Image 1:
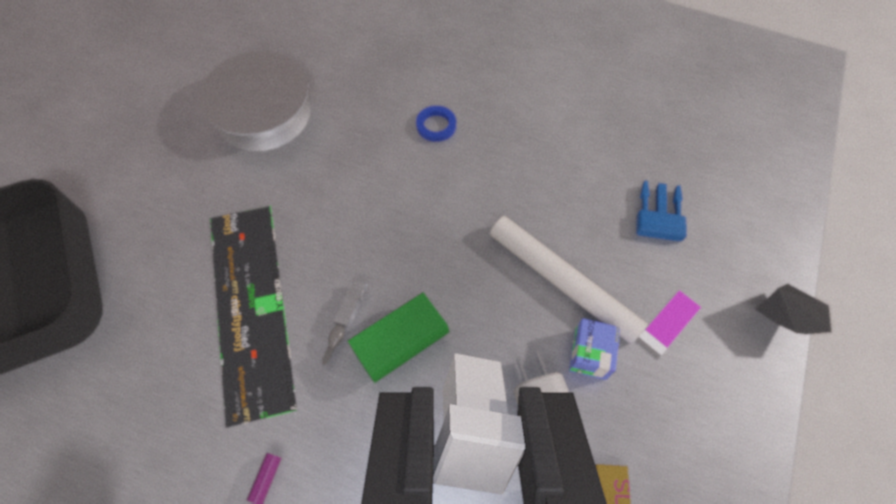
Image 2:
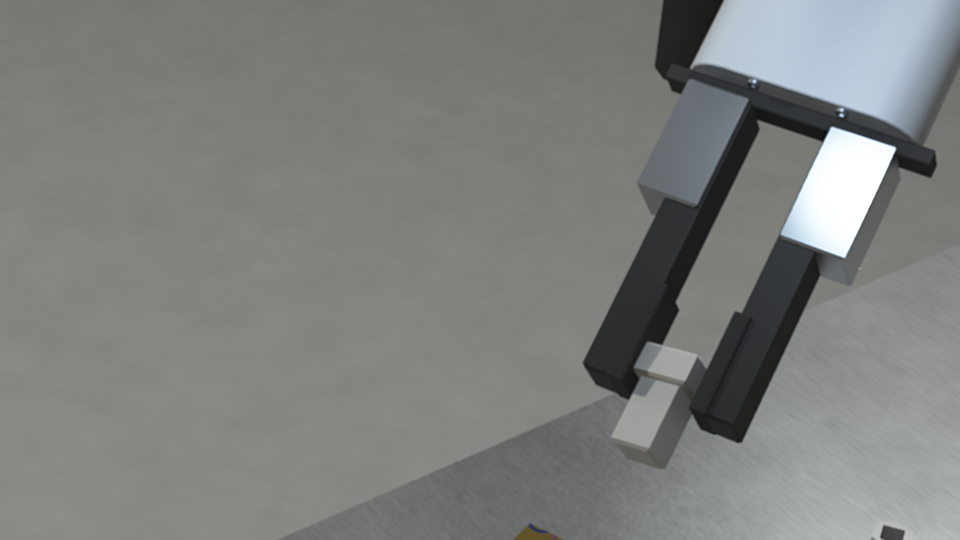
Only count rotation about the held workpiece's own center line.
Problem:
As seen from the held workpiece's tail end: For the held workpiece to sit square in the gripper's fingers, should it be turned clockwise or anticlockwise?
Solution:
Anticlockwise
